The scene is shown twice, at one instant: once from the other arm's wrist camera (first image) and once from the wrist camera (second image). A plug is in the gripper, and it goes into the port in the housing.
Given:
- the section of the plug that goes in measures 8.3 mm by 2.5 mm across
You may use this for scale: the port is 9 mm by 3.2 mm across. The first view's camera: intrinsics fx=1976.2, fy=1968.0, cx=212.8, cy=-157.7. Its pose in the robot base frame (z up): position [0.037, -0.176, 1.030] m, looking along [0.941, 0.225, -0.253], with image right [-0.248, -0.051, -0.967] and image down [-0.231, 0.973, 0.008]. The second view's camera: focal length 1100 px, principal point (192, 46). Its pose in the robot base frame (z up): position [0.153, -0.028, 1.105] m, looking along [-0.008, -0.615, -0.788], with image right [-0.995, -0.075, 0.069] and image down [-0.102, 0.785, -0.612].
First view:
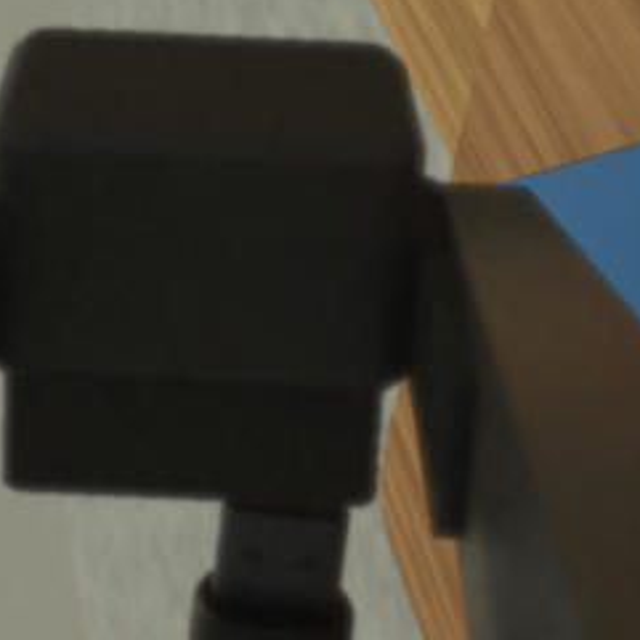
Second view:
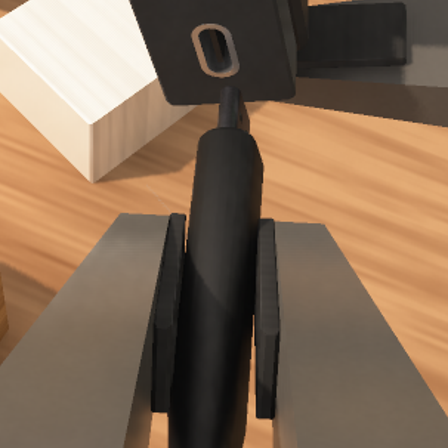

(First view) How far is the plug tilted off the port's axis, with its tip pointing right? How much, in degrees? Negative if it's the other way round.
3
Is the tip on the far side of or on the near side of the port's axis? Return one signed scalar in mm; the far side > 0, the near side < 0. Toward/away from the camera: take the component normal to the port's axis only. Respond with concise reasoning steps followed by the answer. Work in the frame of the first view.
The first view: tip at (286, 502), port at (191, 431)
The second view: tip at (235, 105), port at (215, 51)
Let g be the gap along the axis, d the offset away from the first view's camera, and s the offset to the right in the first view
s ≈ 6.3 mm
In the first view it looks 4.1 mm out along the axis: 0.87 g - 0.49 d + 0.01 s = 4.1
In the second view it looks 2.9 mm across the axis (right is positive): -0.97 d + 0.25 s = 2.9
Solving: g = 3.9 mm, d = -1.4 mm
Answer: -1.4
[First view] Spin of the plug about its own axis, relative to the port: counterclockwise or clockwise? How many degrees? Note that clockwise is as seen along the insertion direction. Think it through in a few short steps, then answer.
Across its tip, its midline runs from (223, 494) to (350, 510)
Matched to the port, that would run from (223, 496) to (350, 509)
So it's rolled about 2° counterclockwise
Answer: Counterclockwise, 2 deg
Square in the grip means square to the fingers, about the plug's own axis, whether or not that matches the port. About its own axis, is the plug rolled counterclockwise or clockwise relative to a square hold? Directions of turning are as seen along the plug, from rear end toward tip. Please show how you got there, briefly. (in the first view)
Across its tip, its midline runs from (223, 494) to (350, 510)
Square in the fingers, that would run from (224, 503) to (348, 501)
So it's rolled about 14° counterclockwise
Answer: Counterclockwise
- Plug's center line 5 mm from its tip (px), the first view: (278, 570)
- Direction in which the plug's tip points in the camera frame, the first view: [0.10, -0.97, -0.24]
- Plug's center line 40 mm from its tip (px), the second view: (207, 420)
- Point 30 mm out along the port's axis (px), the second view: (199, 277)
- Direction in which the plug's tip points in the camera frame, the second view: [0.10, -0.75, 0.65]
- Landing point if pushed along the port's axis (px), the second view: (237, 80)
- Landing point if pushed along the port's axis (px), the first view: (289, 449)
